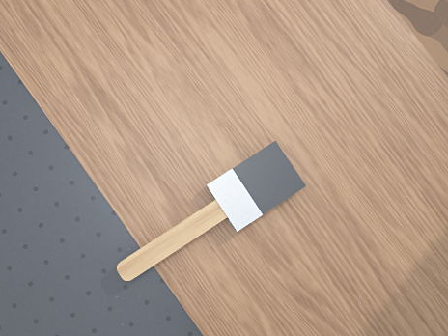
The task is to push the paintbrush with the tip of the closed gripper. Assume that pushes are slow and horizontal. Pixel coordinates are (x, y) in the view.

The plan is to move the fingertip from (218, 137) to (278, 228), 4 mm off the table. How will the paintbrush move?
It slides, and turns clockwise by about 45° (seen from above).
